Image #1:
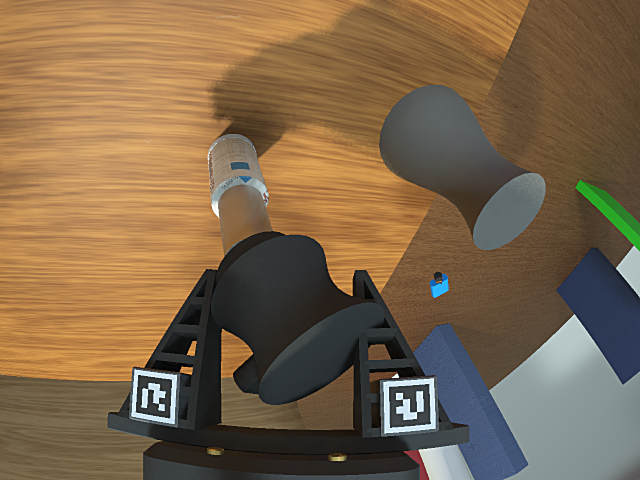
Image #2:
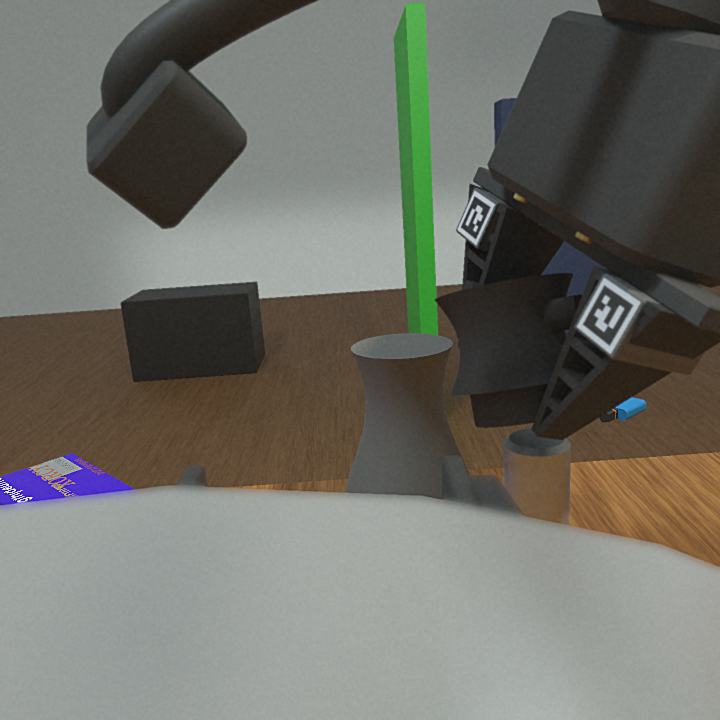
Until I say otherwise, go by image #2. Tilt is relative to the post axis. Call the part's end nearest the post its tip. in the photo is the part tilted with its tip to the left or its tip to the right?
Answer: right
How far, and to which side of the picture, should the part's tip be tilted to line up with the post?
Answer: 9° to the left
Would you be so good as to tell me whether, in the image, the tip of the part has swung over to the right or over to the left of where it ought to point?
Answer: It has swung 9° over to the right.
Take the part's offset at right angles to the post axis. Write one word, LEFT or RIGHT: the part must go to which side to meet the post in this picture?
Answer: RIGHT
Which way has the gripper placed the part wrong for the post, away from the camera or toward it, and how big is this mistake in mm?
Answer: Toward the camera, 1.4 mm.
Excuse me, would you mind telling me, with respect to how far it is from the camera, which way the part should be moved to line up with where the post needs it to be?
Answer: Farther from the camera
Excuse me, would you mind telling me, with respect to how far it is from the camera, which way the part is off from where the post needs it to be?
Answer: Too near the camera
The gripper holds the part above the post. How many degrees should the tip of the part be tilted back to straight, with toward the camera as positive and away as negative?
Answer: -15°
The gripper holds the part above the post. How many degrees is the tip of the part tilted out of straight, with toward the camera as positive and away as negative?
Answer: +15°
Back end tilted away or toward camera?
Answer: away
